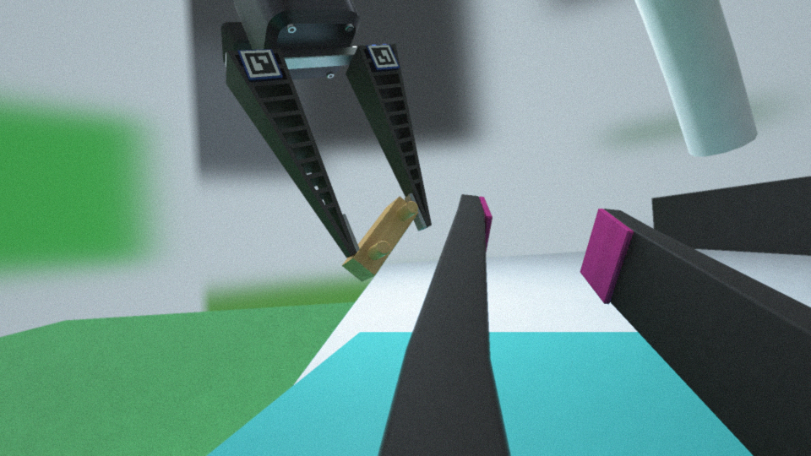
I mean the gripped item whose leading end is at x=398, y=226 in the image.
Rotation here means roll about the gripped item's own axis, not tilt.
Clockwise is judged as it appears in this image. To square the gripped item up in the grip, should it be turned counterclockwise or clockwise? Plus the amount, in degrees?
Clockwise, 31°
